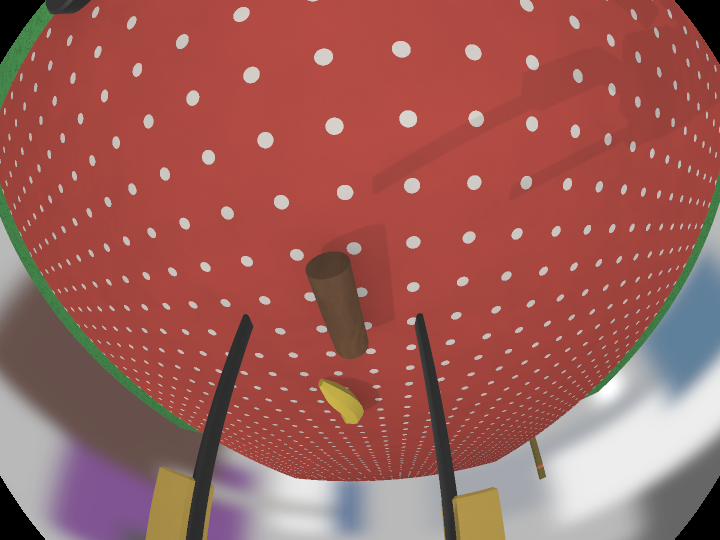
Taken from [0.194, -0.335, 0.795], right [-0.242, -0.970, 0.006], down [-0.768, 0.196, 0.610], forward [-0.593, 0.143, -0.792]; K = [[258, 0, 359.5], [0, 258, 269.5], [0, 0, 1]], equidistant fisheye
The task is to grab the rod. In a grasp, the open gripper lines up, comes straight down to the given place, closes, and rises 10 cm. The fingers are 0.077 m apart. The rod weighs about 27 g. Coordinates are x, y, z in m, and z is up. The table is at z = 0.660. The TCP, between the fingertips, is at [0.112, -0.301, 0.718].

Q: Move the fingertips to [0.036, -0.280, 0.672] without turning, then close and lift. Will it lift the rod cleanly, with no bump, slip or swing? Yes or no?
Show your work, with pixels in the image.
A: Open fingertips: [292, 341] and [388, 341]
Their height above the table: 0.012 m
Way in: clear.
The fingers overlap it by 0.015 m from their tips.
Width at the pads: 0.027 m
Once gripped, the pads press on it head-on.
Weight: about 27 g
Center of mass: [341, 311], 0.038 m horizontally from the middle of where it's gripped
The pads can hold that.
Answer: Yes

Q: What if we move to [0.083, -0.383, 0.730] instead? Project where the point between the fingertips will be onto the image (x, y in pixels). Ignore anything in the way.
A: [507, 344]

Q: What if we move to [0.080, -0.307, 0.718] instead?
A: [359, 356]

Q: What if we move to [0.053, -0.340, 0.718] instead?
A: [424, 370]
